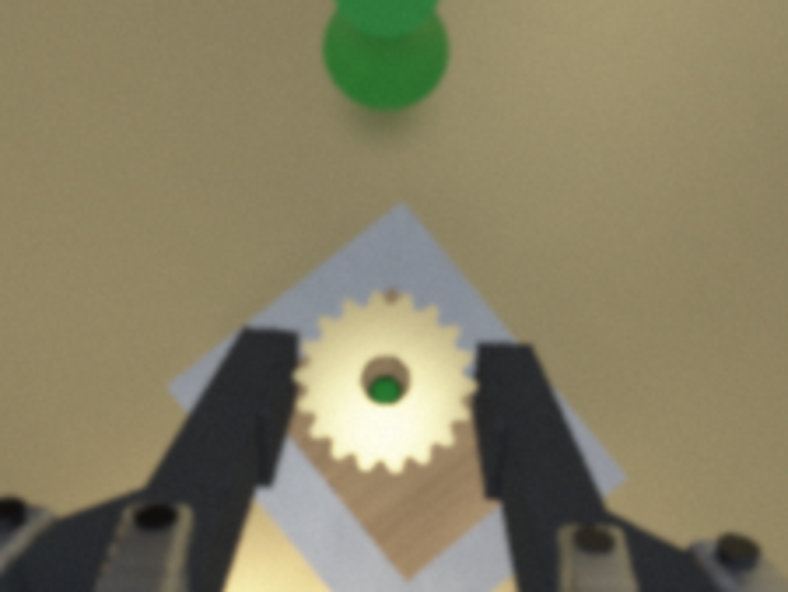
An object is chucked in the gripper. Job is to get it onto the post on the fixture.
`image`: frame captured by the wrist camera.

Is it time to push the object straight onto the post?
Yes. It's lined up and straight, so push it straight on.
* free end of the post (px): x=385, y=392
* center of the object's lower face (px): x=385, y=383
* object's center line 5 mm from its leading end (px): x=385, y=382
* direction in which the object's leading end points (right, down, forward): [-0.05, 0.08, 1.00]
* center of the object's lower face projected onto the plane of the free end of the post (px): x=385, y=392
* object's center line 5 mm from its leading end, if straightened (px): x=385, y=382
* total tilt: 0°
